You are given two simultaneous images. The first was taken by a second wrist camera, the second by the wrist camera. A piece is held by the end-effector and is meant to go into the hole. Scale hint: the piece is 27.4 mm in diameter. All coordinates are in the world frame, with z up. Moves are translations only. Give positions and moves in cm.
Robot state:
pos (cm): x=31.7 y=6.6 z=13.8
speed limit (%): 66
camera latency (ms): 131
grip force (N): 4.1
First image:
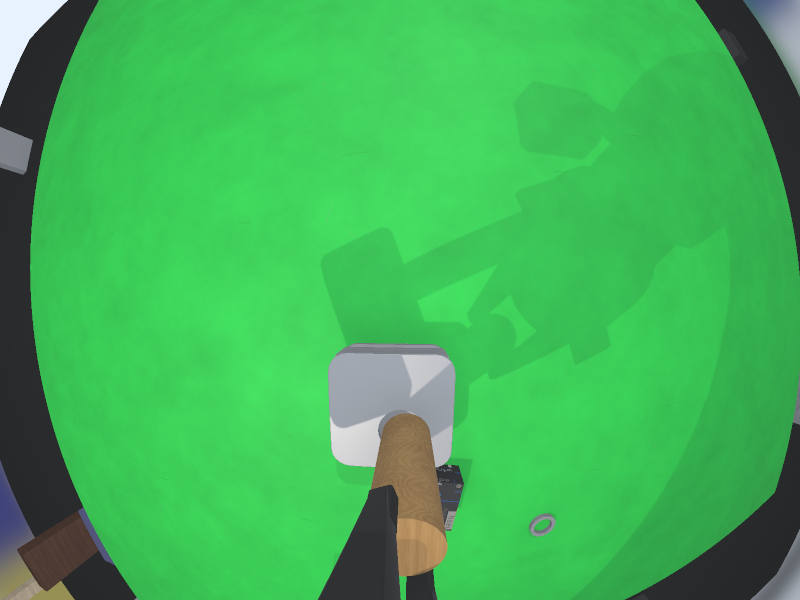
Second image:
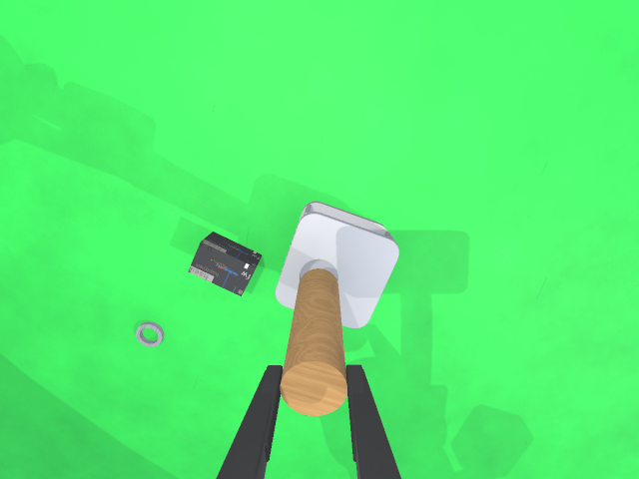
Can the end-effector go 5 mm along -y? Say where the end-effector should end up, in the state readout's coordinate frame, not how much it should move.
x=31.7 y=6.1 z=13.8
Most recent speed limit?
66%
